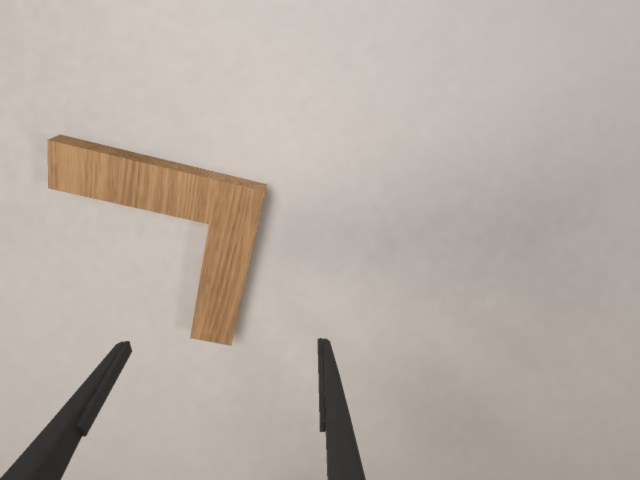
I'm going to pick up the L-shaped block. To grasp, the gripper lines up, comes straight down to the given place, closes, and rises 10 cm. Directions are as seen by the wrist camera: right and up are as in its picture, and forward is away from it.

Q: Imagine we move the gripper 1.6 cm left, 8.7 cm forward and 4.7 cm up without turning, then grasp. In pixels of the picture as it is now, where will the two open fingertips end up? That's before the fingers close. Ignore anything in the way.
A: (171, 225) and (290, 224)

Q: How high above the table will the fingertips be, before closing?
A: 0.4 cm

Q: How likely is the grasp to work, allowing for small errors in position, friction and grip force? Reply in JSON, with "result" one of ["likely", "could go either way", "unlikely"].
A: {"result": "likely"}

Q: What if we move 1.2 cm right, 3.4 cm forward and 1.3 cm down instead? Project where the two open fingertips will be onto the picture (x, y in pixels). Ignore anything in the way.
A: (192, 356) and (344, 354)

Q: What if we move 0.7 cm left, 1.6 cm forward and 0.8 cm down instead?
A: (132, 355) and (301, 353)
